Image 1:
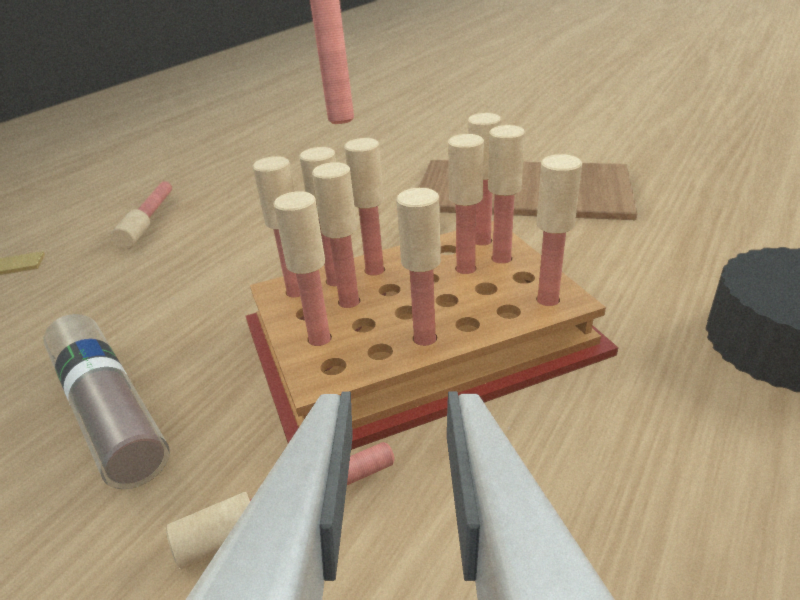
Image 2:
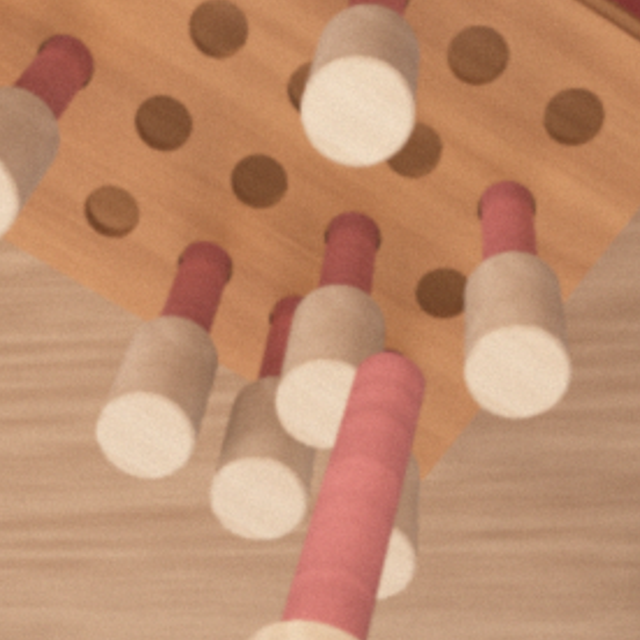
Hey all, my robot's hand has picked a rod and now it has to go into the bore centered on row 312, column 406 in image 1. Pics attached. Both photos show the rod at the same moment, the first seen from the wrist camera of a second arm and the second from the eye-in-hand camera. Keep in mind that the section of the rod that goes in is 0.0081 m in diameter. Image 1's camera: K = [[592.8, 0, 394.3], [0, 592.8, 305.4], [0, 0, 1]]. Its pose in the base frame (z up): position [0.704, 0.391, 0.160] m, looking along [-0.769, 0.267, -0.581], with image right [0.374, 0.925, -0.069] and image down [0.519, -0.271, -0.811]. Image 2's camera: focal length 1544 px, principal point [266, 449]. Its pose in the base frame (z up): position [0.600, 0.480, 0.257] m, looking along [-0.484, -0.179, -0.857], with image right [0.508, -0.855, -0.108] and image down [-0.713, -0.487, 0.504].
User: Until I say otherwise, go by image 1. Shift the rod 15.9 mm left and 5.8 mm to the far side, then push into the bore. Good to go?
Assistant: Not yet. That move goes the wrong way. Tilt the rod's tail end 9 degrees to the near side, pivoting on its leading end. Shift the rod 15.9 mm right and 5.8 mm to the far side. Then slide it straight in.
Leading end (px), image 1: [341, 122]
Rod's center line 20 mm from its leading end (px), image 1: [331, 52]
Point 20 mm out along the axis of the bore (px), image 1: [403, 269]
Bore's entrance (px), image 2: [317, 90]
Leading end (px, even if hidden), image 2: [391, 377]
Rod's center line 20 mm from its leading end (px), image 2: [362, 486]
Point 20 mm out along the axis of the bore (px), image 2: [306, 132]
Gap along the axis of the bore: 78.9 mm
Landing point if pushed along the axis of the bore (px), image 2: [410, 143]
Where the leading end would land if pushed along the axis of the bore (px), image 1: [366, 325]

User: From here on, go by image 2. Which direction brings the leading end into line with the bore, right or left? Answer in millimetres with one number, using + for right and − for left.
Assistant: -15.8

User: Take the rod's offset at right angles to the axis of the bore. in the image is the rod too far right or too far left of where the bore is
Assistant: too far right

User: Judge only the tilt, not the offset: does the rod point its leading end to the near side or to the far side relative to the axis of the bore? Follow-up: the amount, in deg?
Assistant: 8 degrees to the near side

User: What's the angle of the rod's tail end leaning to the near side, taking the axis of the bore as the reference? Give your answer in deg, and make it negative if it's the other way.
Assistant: -8
